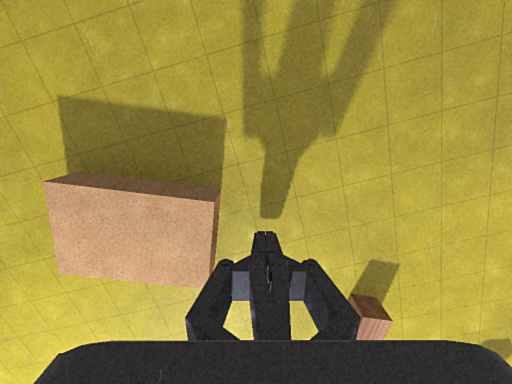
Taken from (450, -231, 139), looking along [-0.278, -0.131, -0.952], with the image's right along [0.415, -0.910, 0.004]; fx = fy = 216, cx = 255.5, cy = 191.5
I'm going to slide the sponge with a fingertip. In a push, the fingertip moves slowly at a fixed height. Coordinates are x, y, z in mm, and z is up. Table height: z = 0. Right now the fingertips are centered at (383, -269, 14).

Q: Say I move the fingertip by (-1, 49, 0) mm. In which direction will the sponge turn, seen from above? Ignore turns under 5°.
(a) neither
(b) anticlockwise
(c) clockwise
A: b

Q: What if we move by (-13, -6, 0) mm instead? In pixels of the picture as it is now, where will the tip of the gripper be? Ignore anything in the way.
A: (264, 262)

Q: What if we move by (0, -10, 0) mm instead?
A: (278, 250)

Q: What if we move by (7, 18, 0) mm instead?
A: (244, 226)
